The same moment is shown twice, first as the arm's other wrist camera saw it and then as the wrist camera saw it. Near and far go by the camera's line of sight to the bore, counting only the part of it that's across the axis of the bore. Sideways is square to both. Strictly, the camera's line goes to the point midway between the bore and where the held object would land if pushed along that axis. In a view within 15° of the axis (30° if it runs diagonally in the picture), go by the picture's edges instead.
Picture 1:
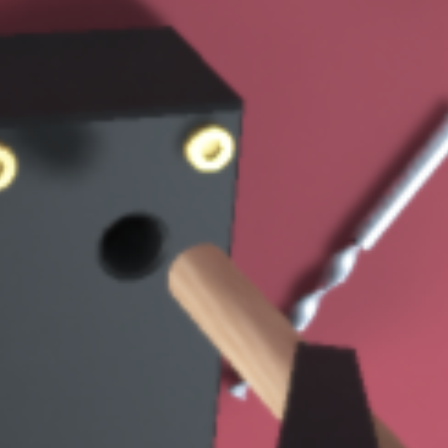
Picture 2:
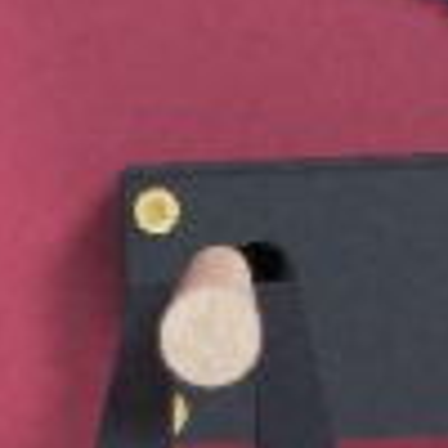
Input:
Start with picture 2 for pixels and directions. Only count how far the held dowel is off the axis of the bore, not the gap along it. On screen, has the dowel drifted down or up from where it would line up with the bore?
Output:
Up

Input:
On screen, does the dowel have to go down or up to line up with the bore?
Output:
Down

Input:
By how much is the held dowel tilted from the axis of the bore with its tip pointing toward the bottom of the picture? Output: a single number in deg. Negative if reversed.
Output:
+3

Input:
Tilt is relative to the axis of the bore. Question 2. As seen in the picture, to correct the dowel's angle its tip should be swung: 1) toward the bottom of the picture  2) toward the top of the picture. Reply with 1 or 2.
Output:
2

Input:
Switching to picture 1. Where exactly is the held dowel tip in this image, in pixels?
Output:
(198, 274)

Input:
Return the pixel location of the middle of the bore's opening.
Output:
(134, 246)

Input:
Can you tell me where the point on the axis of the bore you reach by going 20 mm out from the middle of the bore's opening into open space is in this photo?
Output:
(184, 318)

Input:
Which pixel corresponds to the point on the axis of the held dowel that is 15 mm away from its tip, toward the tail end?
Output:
(249, 330)

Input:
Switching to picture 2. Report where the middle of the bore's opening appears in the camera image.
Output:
(258, 273)

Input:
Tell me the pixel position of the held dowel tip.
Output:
(218, 277)

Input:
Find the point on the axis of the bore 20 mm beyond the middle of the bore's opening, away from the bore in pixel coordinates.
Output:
(262, 291)

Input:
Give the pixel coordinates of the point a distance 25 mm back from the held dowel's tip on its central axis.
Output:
(216, 292)

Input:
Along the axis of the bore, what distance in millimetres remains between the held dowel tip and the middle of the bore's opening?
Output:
19.2 mm

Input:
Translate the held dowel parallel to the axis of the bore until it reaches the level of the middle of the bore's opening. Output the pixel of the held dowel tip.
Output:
(218, 261)

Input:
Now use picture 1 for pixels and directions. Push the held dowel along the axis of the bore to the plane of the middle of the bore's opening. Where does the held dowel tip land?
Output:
(149, 207)
